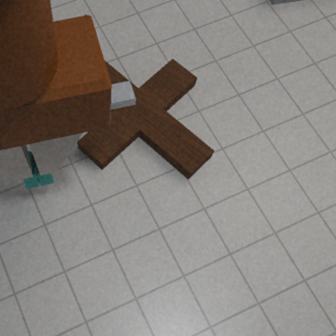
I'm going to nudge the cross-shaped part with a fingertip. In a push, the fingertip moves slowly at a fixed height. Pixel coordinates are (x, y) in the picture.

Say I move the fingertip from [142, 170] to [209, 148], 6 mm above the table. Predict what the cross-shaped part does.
It slides, and turns counterclockwise by about 25° (seen from above).
